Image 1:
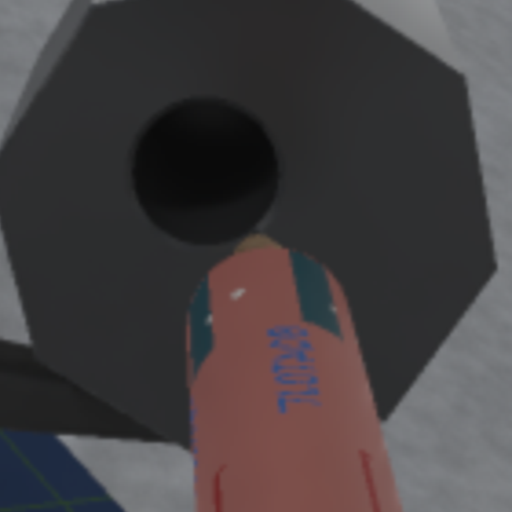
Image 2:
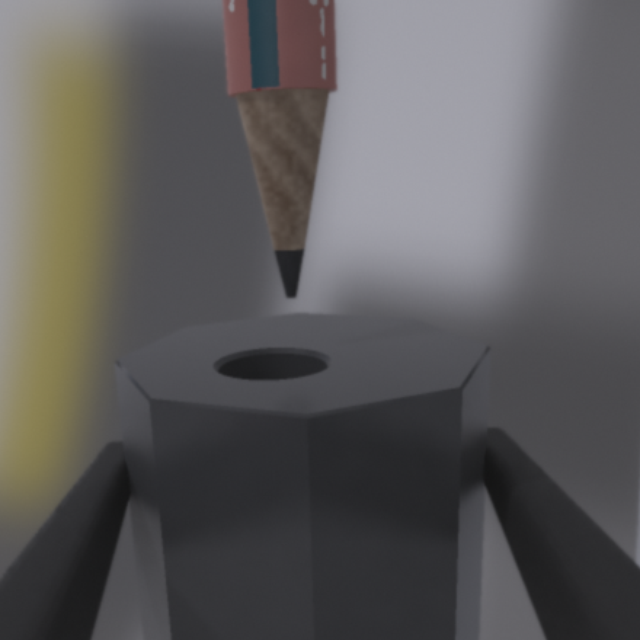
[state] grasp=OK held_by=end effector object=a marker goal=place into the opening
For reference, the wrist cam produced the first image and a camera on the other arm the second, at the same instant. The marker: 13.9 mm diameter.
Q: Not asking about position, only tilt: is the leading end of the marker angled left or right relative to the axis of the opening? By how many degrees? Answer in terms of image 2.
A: 0°
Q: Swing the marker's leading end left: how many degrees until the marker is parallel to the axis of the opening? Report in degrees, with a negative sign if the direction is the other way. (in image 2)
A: 0
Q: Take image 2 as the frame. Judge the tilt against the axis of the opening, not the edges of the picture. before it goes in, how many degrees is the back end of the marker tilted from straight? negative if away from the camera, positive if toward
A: -3°
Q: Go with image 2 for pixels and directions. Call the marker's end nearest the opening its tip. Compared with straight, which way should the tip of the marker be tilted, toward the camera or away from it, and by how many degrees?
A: Away from the camera, 3°
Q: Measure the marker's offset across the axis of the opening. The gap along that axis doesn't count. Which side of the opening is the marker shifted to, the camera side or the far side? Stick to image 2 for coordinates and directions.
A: The far side, 5.4 mm.
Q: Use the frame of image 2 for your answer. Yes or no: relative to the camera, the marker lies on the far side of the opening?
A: Yes
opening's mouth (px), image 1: (205, 176)
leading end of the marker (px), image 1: (254, 235)
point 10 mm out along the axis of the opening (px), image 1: (203, 204)
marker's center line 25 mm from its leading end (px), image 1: (267, 322)
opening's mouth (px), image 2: (272, 362)
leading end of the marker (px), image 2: (291, 297)
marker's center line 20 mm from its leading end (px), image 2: (284, 143)
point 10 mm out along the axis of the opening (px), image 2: (269, 287)
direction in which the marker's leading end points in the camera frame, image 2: [0.05, 0.96, 0.26]
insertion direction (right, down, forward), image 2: [0.04, 0.95, 0.31]
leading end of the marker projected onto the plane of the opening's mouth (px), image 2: (293, 351)
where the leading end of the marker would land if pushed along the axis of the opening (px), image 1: (254, 213)
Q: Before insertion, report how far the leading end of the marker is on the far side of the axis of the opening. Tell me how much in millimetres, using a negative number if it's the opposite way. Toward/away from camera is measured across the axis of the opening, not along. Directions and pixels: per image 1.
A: 3.5
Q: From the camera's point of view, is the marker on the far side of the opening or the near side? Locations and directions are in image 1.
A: The far side
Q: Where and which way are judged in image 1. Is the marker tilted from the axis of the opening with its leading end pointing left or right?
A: left
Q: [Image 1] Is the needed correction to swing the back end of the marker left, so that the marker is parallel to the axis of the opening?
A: yes
